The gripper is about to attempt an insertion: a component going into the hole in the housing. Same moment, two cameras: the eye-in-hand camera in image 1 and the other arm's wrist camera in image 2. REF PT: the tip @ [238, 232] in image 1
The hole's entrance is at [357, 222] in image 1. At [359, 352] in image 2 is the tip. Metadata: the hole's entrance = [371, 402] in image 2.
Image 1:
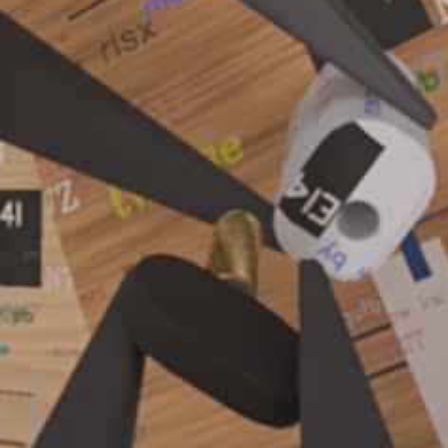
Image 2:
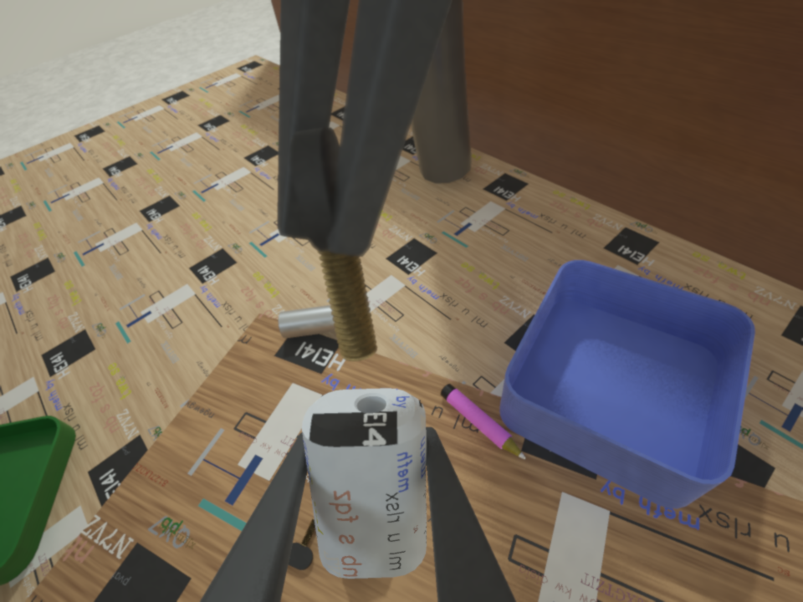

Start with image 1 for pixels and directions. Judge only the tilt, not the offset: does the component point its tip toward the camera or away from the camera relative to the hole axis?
away

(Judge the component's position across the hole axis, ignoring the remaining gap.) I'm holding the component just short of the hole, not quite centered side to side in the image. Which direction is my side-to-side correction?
Rightward.

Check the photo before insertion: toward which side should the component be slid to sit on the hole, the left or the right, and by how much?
The right, 15.5 mm

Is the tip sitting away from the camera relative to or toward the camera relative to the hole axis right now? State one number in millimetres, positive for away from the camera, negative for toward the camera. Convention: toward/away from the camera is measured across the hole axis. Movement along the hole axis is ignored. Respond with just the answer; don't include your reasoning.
-8.0

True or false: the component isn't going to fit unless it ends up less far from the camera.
False
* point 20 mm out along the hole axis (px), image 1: [358, 298]
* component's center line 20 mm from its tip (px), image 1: [226, 309]
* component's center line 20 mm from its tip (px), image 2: [333, 228]
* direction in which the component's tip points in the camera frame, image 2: [0.14, 0.91, 0.38]
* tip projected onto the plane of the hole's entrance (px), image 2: [367, 461]
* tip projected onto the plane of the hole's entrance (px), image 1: [256, 159]

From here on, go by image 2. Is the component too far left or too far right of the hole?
left
